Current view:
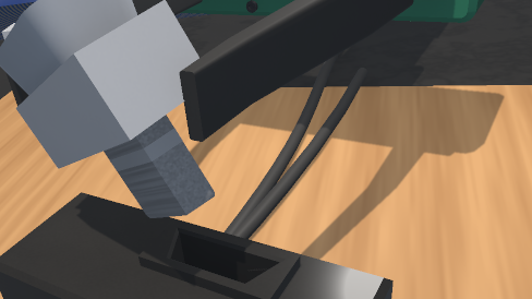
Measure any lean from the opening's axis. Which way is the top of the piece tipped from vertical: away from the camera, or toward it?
away
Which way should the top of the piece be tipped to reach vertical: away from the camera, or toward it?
toward
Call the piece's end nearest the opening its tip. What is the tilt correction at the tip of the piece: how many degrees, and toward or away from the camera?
19° away from the camera
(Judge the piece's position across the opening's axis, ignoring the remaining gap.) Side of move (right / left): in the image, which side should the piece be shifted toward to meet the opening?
Right
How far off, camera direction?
7.4 mm too far from the camera.
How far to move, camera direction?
7.4 mm toward the camera.
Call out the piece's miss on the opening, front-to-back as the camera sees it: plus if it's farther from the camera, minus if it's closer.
+7.4 mm
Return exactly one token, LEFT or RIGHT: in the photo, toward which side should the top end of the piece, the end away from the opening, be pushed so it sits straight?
RIGHT
